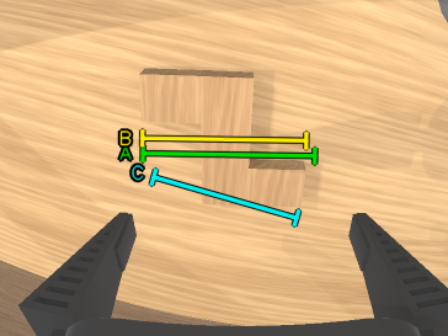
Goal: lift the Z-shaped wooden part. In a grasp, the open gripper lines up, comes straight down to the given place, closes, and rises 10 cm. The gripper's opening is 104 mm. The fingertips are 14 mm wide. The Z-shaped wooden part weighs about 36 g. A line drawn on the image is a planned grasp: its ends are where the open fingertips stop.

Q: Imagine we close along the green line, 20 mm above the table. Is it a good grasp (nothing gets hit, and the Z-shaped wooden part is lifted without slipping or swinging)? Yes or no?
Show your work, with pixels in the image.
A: Open fingertips: [142, 153] and [314, 155]
Way in: clear.
Between the pads: nothing. They close 8 mm short of it.
Answer: No
